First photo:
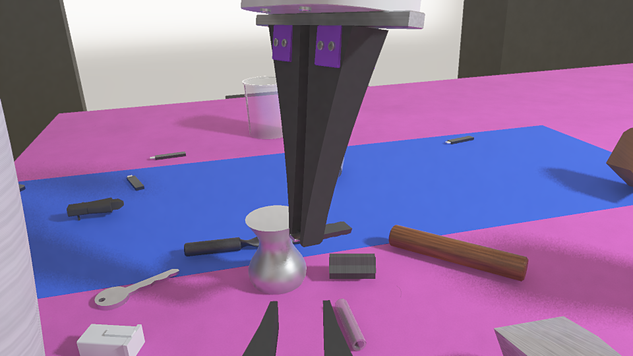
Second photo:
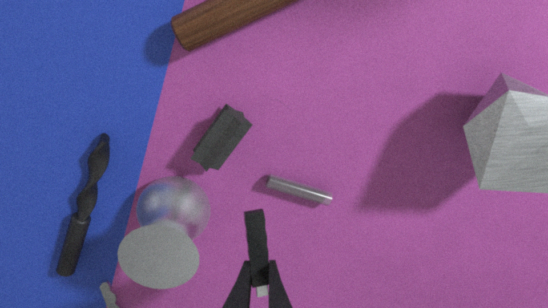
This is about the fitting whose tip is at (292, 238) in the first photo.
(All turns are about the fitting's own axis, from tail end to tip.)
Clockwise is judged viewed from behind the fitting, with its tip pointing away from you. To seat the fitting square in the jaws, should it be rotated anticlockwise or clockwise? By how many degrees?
clockwise, 12.8°

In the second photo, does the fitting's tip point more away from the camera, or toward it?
away
